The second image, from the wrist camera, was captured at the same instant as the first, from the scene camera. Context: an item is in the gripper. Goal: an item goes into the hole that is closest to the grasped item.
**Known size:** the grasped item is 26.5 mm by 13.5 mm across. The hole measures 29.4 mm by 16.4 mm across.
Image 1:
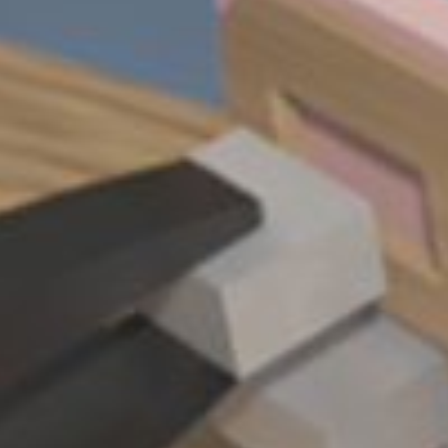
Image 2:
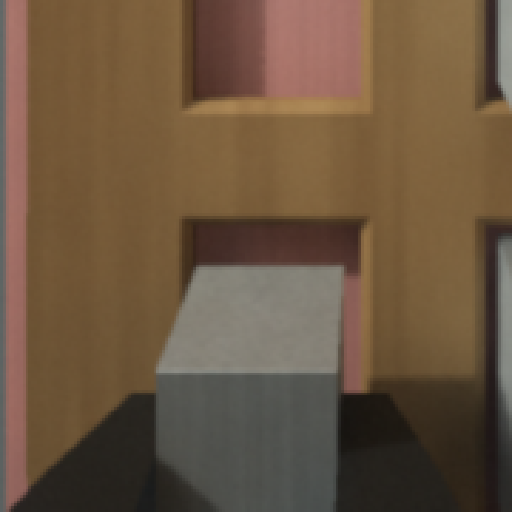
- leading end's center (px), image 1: (313, 206)
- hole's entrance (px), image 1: (353, 183)
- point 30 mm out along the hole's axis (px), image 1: (160, 296)
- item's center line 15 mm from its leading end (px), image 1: (217, 262)
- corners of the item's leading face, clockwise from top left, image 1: (241, 125), (371, 203), (387, 289), (259, 210)
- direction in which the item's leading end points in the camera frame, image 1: [0.68, -0.43, 0.60]
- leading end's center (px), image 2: (270, 409)
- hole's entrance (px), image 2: (276, 380)
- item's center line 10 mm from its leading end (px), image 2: (261, 464)
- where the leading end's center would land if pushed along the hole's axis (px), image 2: (275, 379)
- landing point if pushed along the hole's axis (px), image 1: (353, 183)
